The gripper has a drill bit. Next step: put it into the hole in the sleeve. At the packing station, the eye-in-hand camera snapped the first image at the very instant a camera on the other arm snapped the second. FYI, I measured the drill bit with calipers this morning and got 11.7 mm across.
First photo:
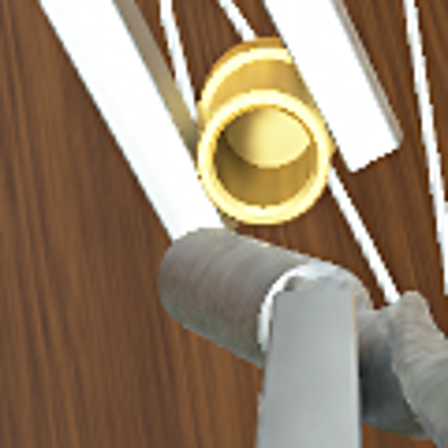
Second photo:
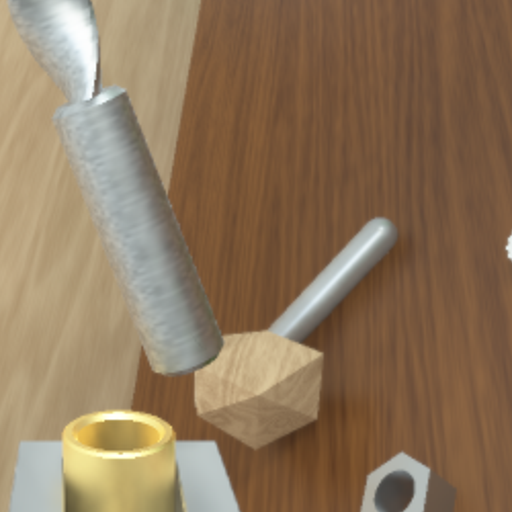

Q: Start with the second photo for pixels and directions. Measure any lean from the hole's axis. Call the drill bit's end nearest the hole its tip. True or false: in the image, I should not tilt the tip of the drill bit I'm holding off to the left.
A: False
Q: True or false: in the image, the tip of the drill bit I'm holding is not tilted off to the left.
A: True
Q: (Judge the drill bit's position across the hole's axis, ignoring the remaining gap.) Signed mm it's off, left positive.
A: -10.7 mm
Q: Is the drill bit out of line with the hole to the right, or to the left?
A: right
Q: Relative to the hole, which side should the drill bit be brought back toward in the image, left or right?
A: Left
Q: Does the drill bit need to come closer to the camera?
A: Yes.
